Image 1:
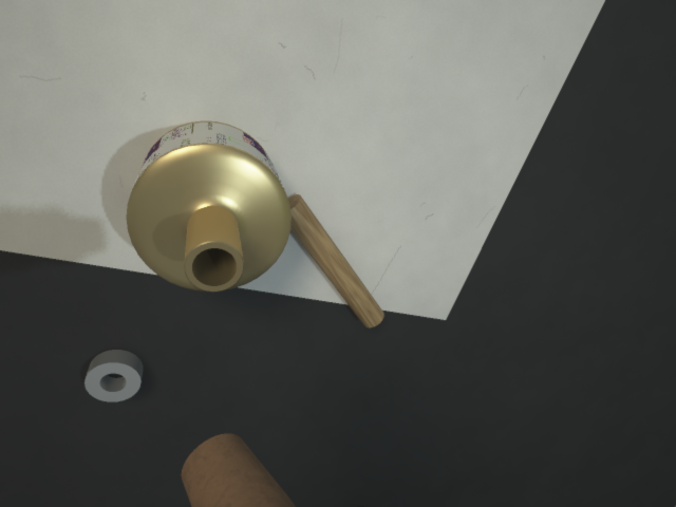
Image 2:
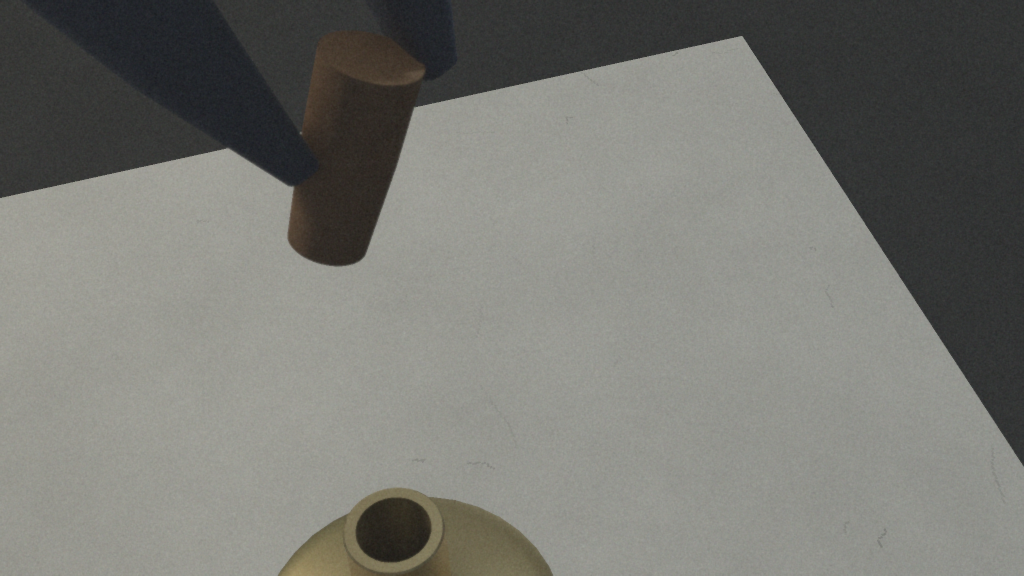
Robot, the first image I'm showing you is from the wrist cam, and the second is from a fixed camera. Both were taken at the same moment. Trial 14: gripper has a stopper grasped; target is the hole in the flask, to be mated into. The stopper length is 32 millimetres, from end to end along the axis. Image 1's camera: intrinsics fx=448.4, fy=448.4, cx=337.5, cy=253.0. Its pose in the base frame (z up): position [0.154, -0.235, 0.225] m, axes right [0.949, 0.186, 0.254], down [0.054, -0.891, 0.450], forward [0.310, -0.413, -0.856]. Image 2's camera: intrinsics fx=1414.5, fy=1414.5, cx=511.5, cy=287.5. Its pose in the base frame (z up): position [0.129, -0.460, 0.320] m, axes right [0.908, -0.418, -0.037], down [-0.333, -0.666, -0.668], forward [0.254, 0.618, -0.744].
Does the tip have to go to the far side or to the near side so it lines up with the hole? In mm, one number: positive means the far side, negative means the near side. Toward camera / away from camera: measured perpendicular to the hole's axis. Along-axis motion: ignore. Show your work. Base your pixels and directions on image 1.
Image 1: tip at x=214, y=461, hole at x=214, y=267
Image 2: tip at x=327, y=242, hole at x=393, y=529
Let g be the gap along the axis, d the offset away from image 1's camera, and s the offset to the right in image 1
s ≈ -1.5 mm
In image 1 it looks 36.4 mm out along the axis: 0.48 g + 0.88 d + 0.01 s = 36.4
In image 2 it looks 44.6 mm out along the axis: 0.54 g - 0.8 d + 0.26 s = 44.6
Solving: g = 80.0 mm, d = -2.2 mm
=> 2.2

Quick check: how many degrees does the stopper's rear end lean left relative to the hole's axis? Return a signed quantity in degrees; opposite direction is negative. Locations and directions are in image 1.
-22
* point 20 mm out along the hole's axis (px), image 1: x=215, y=298
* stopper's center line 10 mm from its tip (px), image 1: x=237, y=502
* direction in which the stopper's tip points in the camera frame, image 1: [-0.60, -0.37, 0.71]
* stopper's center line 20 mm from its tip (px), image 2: x=354, y=130
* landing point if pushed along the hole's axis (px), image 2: x=382, y=525
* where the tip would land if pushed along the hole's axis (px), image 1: x=209, y=262

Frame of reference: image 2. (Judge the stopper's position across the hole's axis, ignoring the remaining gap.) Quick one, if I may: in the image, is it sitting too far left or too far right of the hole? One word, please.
left

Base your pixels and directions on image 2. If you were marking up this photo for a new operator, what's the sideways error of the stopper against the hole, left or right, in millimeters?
Left, 2.0 mm
